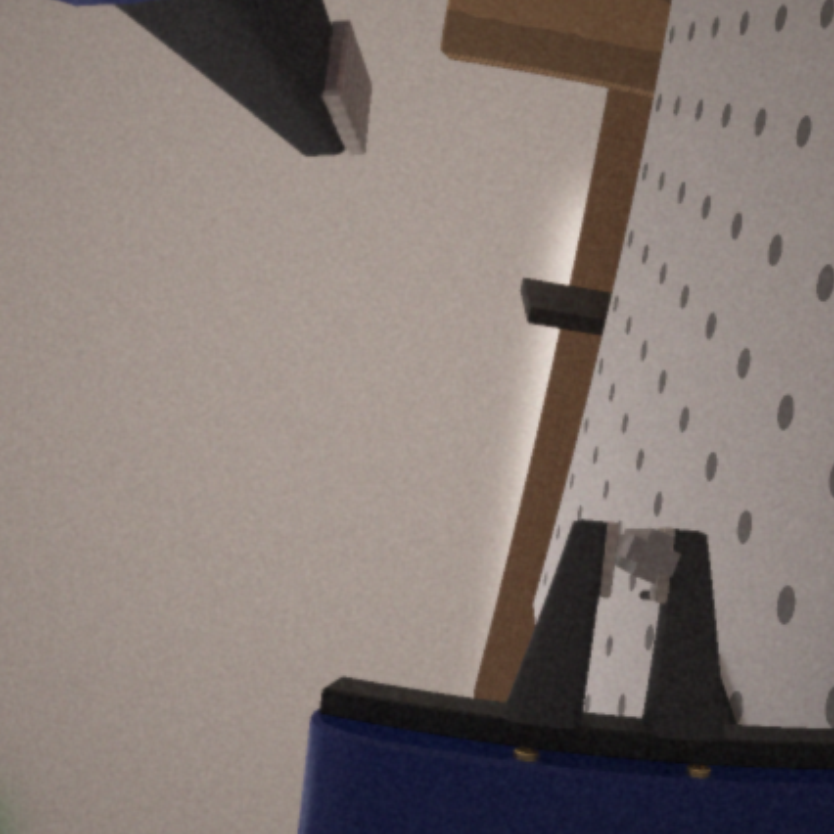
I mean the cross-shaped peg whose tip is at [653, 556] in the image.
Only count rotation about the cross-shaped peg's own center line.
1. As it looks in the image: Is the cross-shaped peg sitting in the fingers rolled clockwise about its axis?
yes
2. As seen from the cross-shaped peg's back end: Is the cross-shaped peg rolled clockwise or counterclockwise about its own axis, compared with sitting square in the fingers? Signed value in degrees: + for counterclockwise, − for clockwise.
16
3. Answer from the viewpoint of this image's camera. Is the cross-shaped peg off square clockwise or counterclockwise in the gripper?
clockwise
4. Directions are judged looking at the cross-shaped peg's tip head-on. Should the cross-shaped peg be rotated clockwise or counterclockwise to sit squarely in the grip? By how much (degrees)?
counterclockwise, 16°
